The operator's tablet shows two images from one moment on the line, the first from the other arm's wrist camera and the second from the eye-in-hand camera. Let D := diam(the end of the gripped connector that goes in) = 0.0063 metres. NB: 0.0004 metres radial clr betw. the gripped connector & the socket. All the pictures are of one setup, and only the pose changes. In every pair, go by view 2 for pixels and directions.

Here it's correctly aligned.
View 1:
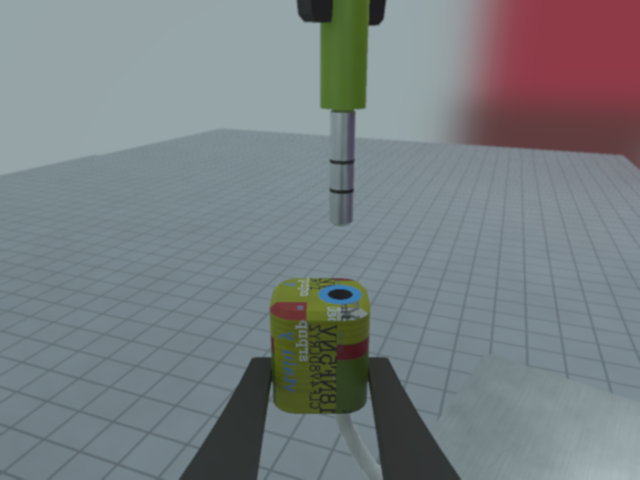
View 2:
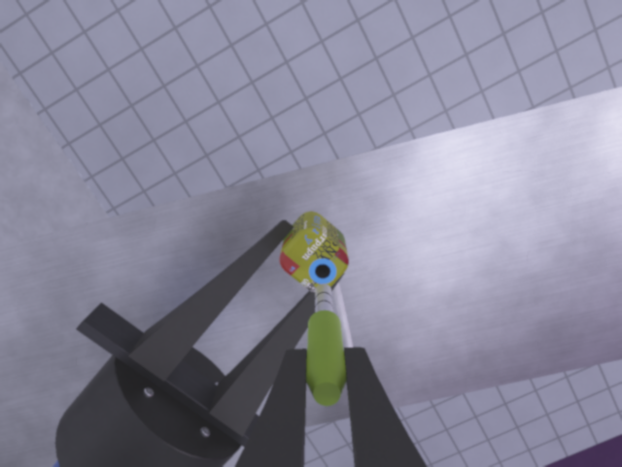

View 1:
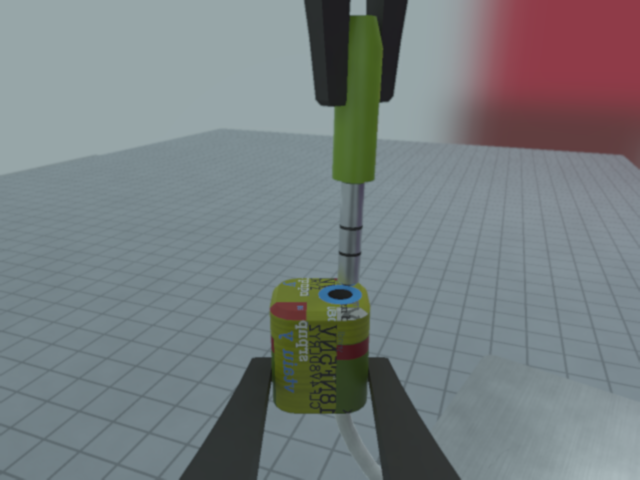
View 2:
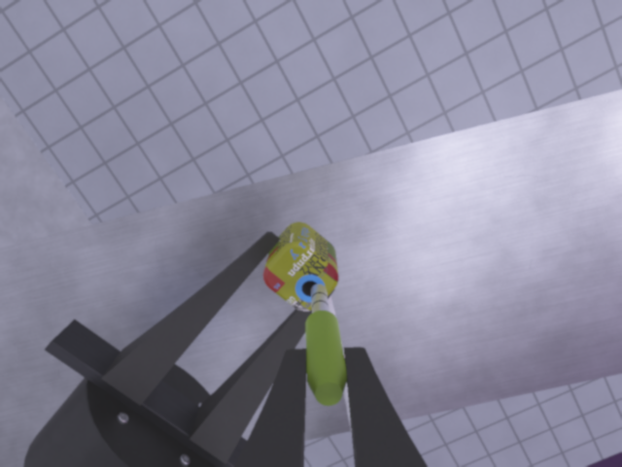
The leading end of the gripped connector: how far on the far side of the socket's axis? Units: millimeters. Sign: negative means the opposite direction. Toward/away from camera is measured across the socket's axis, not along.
-0.3

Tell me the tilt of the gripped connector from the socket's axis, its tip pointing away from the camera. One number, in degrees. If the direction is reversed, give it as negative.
0.1

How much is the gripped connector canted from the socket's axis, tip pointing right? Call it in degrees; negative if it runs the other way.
-2.0
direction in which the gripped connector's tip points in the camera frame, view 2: [-0.02, -0.29, 0.96]

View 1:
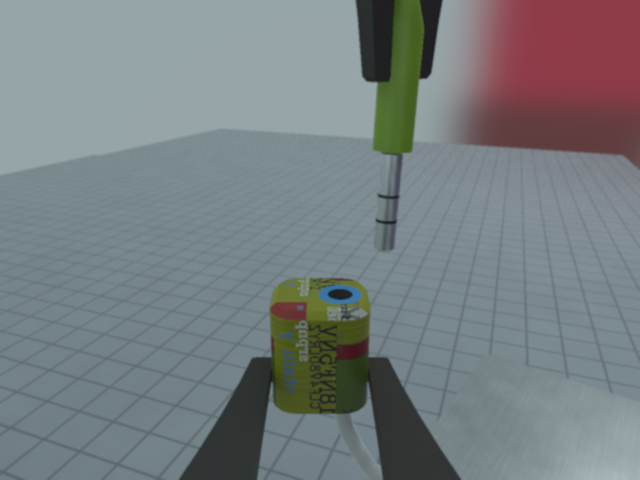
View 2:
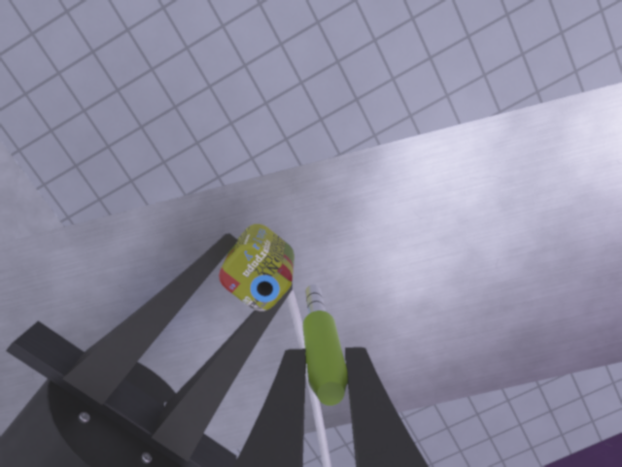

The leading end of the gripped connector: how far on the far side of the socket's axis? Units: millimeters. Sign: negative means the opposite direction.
-4.2

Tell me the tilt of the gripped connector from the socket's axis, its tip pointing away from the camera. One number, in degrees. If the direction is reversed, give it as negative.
0.6

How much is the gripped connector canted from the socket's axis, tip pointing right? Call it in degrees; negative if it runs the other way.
-3.3
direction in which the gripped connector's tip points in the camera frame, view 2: [-0.07, -0.28, 0.96]

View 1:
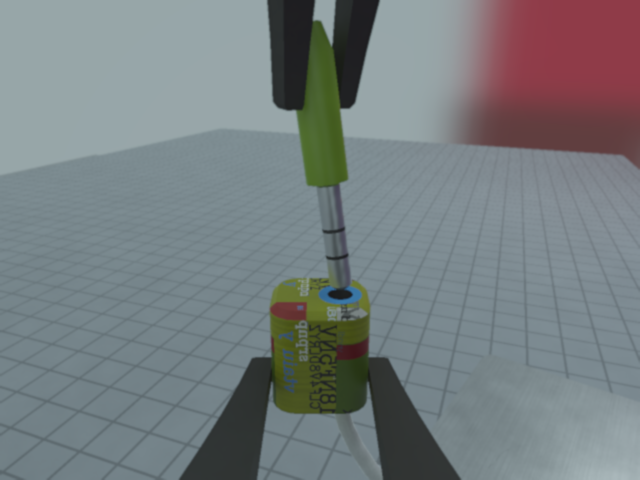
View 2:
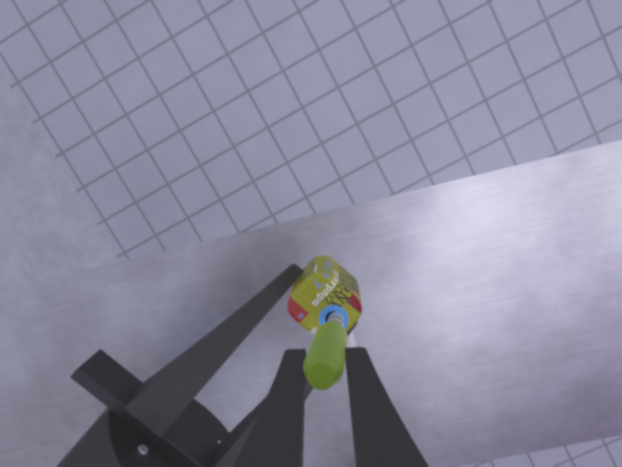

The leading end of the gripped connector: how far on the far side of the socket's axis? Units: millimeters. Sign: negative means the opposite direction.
-0.8

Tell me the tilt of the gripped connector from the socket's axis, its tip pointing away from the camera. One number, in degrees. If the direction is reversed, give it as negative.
8.0

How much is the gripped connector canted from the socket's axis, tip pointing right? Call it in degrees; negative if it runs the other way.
3.3
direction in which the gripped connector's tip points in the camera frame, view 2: [0.11, -0.05, 0.99]
